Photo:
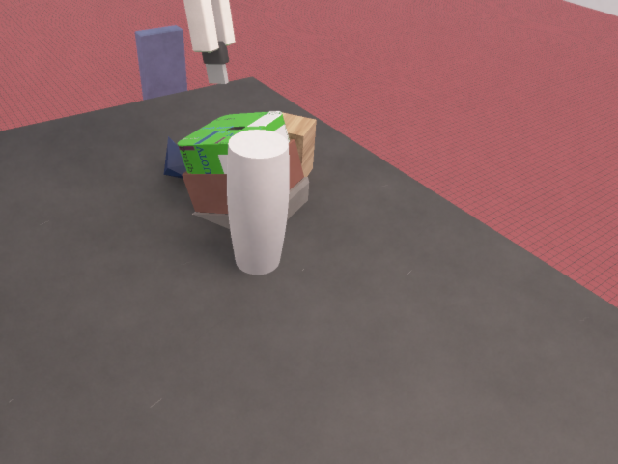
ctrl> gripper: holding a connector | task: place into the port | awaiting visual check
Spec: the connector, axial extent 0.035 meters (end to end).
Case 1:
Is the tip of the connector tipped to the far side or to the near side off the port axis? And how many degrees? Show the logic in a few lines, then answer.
If it were straight, the connector would be seen about 80° from end-on
It's seen about 76° from end-on
Its tail end leans 80 - 76 = 4° to the near side, so its tip points to the far side
Answer: 4° to the far side
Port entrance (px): (236, 128)
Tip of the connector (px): (219, 82)
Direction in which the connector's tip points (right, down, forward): [0.09, 0.86, 0.49]
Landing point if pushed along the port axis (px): (233, 128)
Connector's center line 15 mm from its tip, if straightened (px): (214, 65)
